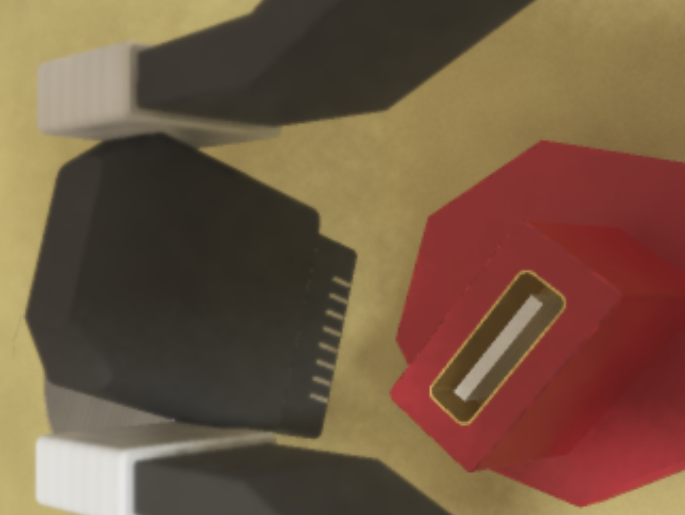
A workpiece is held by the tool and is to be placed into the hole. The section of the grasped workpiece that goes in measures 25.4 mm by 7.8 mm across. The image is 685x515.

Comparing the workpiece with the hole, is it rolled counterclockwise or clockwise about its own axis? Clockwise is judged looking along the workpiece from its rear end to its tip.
counterclockwise
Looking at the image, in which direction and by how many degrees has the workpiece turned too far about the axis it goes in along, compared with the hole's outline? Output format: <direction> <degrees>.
counterclockwise 37
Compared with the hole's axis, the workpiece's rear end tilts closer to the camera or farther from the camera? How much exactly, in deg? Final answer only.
farther, 1°
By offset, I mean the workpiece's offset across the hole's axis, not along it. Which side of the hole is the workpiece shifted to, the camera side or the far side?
The camera side, 2 mm.
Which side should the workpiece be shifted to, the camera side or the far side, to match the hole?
The far side, 2 mm.
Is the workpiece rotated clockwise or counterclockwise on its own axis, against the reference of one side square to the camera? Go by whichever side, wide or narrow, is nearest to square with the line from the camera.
counterclockwise
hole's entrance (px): (494, 349)
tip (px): (316, 342)
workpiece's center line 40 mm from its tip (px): (90, 253)
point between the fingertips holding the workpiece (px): (115, 286)
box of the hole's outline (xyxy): [428, 268, 567, 426]
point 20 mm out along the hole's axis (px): (423, 354)
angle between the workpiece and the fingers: 92°
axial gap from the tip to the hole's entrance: 49 mm
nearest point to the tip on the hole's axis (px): (303, 362)
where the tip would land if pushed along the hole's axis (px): (507, 333)
